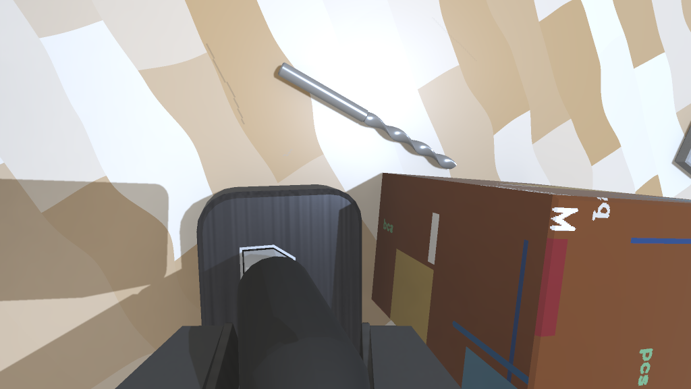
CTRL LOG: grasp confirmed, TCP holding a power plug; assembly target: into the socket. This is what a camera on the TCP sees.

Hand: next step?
It's lined up and straight, so slide it straight in.
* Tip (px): (269, 292)
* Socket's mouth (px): (269, 292)
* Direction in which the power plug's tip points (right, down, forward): [-0.30, -0.11, 0.95]
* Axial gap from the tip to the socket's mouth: 0.2 mm
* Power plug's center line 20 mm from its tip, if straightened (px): (279, 329)
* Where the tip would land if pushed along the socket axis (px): (269, 292)
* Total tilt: 0°
